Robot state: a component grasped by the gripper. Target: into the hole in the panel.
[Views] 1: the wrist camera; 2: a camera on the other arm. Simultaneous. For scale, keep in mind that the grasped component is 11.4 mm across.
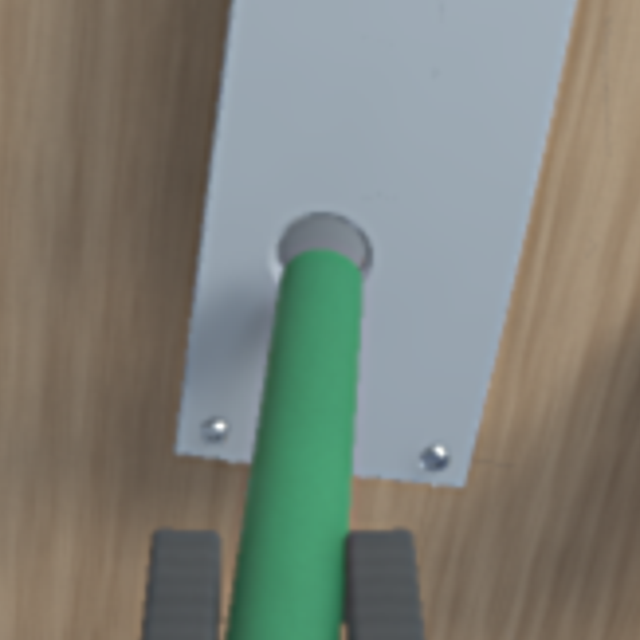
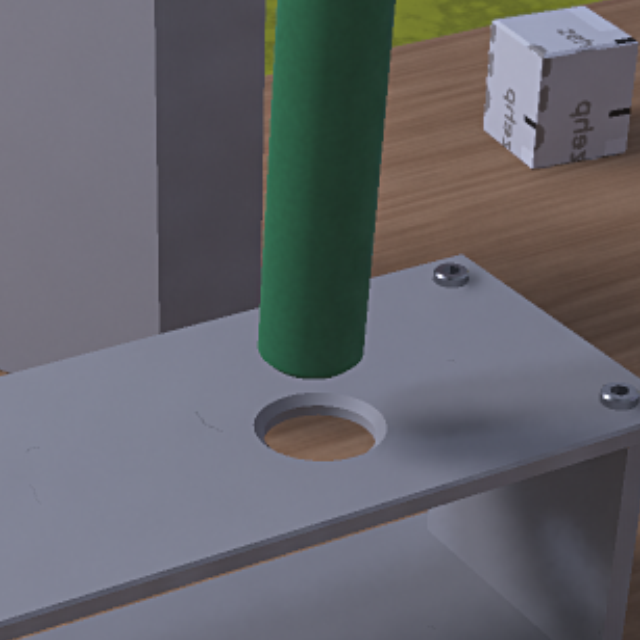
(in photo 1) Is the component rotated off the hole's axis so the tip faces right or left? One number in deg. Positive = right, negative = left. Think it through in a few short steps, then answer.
Tip at (321, 282)
50 mm back along its center line: (295, 521)
If it were straight, that would be at (318, 519)
The difference has a component of 22.1 px left
At about 9.45 px/mm, that's 22.1 / 9.45 = 2.3 mm
Its tail end leans asin(2.3 / 50) = 3° that way, so its tip points right
So: 3
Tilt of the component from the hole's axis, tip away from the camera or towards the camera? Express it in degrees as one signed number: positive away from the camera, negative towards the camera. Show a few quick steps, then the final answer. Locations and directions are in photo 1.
If it were straight, the component would be seen about 31° from end-on
It's seen about 31° from end-on
Its tail end leans 31 - 31 = 0°
So: 0
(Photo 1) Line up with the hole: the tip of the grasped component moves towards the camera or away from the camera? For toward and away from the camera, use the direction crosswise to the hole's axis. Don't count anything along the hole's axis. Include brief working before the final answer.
Photo 1: tip at (321, 282), hole at (320, 258)
Photo 2: tip at (310, 356), hole at (320, 425)
Let g be the gap along the axis, d the offset away from photo 1's camera, and s the offset to the right in photo 1
s ≈ 0.2 mm
In photo 1 it looks 3.2 mm out along the axis: 0.49 g + 0.87 d = 3.2
In photo 2 it looks 7.5 mm out along the axis: 0.86 g + 0.33 d + 0.4 s = 7.5
Solving: g = 9.2 mm, d = -1.5 mm
So: away
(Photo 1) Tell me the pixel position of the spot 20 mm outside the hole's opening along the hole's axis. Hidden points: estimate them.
(319, 335)
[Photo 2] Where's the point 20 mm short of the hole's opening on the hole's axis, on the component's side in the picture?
(325, 262)
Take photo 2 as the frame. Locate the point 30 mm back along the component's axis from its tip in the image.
(329, 96)
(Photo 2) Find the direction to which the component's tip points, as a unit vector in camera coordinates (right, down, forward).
[-0.01, 0.79, 0.61]
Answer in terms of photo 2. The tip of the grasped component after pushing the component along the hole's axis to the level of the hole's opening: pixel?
(307, 429)
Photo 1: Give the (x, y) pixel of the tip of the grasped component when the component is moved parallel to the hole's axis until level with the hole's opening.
(322, 248)
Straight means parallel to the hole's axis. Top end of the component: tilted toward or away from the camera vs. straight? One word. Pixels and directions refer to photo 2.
toward
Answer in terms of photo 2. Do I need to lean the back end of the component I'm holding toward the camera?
No.
